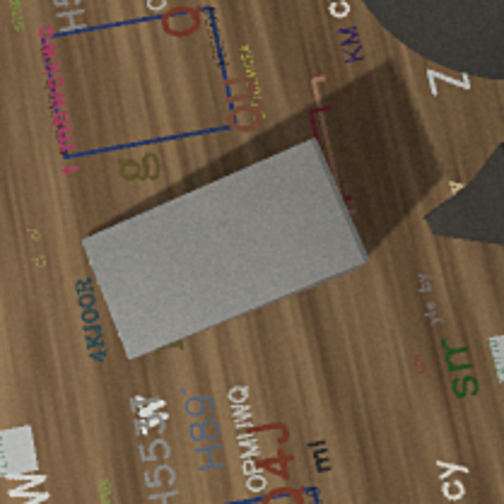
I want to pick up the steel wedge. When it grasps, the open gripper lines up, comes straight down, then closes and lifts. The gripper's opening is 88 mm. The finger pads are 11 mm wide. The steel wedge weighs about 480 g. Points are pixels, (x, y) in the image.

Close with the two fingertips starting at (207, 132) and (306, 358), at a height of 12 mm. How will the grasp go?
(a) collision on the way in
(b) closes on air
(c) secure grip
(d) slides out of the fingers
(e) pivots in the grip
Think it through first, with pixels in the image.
Way in: clear.
The fingers overlap it by 8 mm from their tips.
Width at the pads: 46 mm
Once gripped, the pads press on it head-on.
Weight: about 480 g
Center of mass: (250, 240), 1 mm horizontally from the middle of where it's gripped
The pads can hold that.
Answer: c
